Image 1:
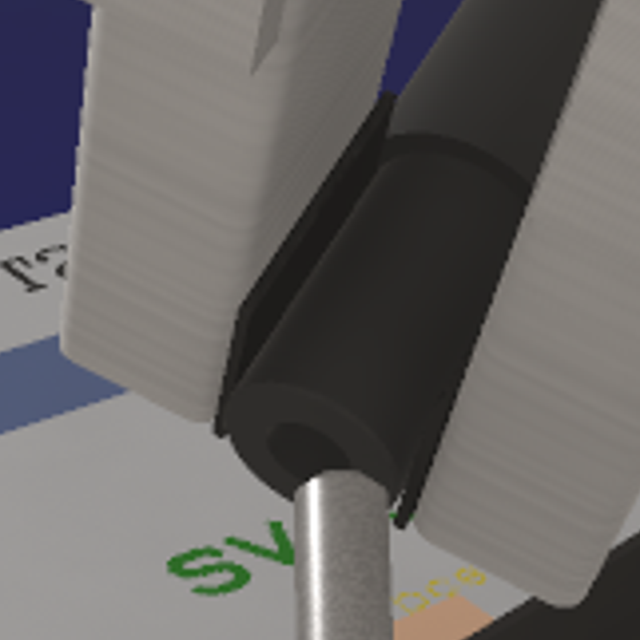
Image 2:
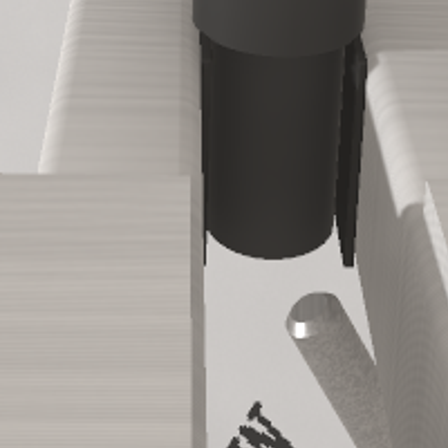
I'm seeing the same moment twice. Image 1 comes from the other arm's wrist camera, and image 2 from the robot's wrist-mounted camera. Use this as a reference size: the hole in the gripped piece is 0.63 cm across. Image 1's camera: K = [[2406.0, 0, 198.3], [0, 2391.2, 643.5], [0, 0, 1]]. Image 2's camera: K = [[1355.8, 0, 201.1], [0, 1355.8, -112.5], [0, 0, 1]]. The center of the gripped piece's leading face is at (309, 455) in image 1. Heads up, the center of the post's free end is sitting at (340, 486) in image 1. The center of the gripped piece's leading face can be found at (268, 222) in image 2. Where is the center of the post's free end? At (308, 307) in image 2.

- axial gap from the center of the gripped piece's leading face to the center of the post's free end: 6.2 mm
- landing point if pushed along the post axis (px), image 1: (310, 537)
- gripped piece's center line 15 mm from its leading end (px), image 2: (274, 89)
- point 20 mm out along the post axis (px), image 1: (333, 225)
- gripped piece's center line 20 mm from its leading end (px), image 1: (438, 249)
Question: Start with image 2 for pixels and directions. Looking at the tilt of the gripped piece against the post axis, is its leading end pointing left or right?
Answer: left
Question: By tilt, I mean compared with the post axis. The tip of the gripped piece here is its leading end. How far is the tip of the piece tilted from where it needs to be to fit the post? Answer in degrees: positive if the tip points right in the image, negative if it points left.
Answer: -27°
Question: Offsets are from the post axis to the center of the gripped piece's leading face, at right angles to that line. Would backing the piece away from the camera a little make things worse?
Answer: Yes
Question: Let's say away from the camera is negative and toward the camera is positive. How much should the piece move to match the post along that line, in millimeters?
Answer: +6.6 mm
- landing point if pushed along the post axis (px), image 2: (295, 268)
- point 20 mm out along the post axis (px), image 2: (216, 148)
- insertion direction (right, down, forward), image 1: [0.00, 0.89, -0.46]
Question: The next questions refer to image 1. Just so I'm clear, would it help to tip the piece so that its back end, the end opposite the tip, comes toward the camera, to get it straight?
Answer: Yes
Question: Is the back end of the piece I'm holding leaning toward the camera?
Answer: No.
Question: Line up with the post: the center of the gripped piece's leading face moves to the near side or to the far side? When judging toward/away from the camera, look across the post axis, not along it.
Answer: near side
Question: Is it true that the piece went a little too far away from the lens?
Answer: Yes
